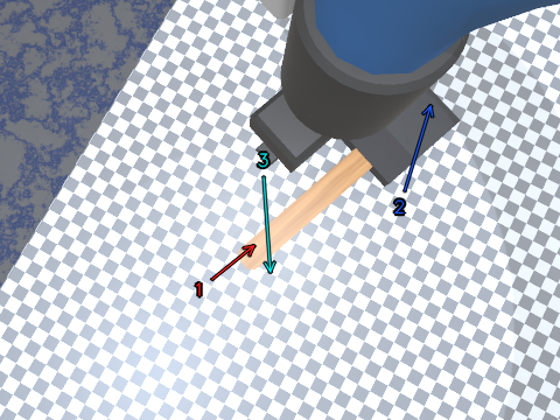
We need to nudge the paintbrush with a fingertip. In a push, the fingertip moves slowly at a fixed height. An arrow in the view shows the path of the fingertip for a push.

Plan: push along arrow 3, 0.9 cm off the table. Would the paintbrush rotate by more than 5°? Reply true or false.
true

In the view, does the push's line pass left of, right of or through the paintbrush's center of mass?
Left of it

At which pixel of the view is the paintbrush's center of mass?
[361, 159]

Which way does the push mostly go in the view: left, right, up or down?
down
